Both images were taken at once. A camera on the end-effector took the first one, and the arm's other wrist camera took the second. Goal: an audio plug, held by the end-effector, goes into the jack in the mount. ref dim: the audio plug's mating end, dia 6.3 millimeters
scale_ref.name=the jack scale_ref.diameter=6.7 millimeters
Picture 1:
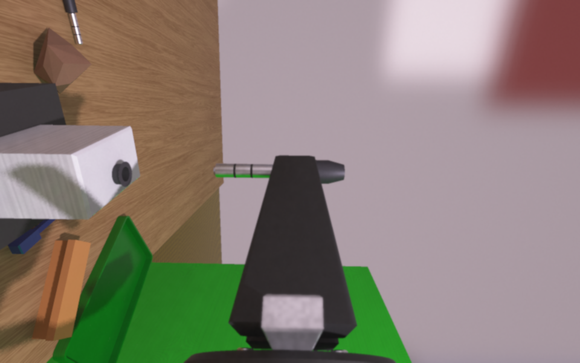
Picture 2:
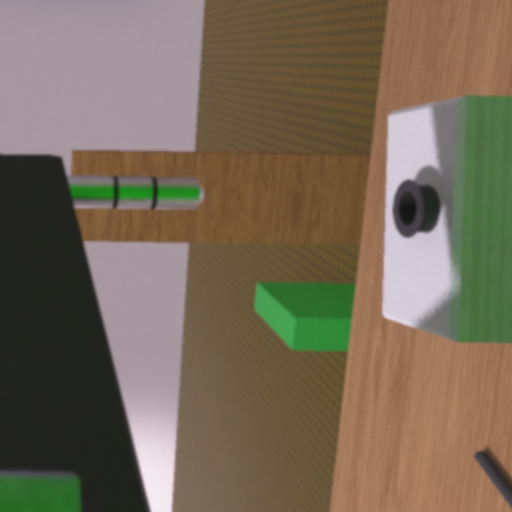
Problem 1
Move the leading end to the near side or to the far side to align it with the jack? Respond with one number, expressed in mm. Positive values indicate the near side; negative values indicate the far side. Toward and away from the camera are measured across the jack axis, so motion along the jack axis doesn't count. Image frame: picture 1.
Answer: 1.6
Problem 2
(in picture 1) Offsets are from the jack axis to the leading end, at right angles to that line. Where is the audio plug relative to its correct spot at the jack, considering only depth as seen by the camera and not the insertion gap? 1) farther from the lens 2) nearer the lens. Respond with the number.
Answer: 1
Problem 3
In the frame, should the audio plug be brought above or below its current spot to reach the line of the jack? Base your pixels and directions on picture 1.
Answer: Below
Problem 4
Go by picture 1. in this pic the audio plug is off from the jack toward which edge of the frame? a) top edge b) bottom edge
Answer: a
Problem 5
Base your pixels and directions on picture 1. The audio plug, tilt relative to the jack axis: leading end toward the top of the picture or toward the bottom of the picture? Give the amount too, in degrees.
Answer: 0 degrees
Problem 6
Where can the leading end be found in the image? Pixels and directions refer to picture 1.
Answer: (214, 170)
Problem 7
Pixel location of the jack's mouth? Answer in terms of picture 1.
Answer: (125, 174)
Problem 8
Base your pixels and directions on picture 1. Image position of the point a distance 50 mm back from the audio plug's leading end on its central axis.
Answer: (325, 172)
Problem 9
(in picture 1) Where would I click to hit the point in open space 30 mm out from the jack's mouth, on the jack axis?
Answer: (192, 175)
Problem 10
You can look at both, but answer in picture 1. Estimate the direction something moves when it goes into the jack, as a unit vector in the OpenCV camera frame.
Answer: [-1.00, -0.02, 0.01]
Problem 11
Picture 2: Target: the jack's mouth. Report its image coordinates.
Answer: (407, 208)
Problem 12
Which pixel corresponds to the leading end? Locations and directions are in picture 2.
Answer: (200, 193)
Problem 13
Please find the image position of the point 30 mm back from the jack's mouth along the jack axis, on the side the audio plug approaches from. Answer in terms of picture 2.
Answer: (252, 206)
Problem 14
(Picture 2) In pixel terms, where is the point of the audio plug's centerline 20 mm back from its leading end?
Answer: (98, 191)
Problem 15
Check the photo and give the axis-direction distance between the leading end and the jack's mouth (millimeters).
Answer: 39.6 mm
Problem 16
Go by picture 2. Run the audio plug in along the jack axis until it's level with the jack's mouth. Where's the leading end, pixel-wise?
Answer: (403, 196)
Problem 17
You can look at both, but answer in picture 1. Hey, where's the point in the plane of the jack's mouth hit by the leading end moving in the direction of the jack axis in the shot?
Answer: (127, 169)
